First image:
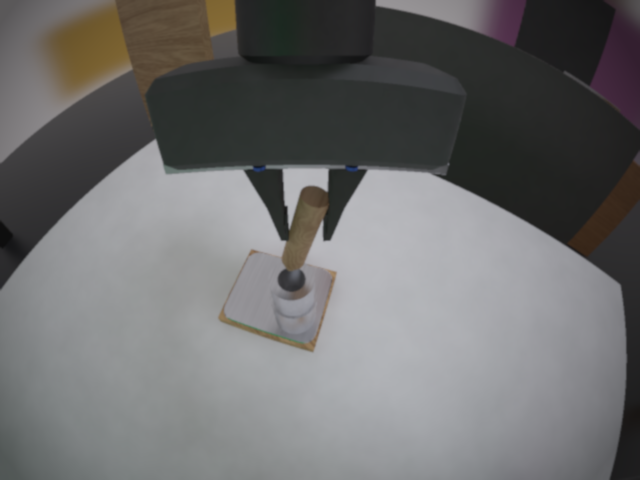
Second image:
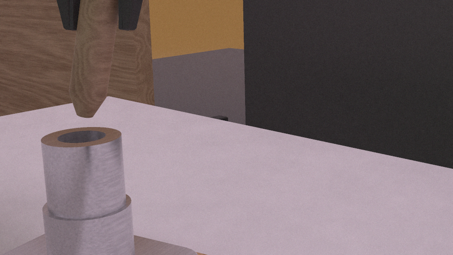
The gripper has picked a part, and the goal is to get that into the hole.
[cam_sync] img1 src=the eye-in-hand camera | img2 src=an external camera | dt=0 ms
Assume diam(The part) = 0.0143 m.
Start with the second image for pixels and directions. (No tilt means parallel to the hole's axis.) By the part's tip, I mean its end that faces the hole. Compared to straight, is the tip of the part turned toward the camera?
No
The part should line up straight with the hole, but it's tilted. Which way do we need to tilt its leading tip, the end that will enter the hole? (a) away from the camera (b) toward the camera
b
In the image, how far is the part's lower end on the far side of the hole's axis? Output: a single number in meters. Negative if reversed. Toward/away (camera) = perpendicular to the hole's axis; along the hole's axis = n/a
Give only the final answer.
0.0047
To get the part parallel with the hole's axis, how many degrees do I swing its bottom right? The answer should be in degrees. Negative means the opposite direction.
12
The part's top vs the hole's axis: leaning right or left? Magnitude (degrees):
Right, 12 deg
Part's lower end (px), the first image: [290, 266]
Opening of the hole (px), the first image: [291, 279]
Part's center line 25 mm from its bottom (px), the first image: [298, 243]
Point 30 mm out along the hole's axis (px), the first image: [289, 253]
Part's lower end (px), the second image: [84, 115]
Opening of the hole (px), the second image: [81, 136]
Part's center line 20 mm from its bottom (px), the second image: [91, 65]
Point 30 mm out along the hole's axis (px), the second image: [74, 58]
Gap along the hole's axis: 0.0072 m
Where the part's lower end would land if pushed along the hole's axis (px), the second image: [86, 133]
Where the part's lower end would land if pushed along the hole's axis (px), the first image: [291, 272]
